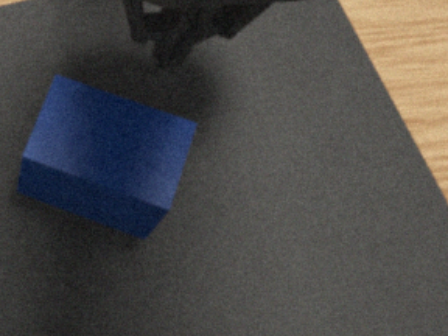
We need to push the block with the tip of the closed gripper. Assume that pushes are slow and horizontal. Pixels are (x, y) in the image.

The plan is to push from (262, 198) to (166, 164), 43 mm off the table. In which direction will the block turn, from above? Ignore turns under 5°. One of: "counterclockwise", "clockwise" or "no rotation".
no rotation
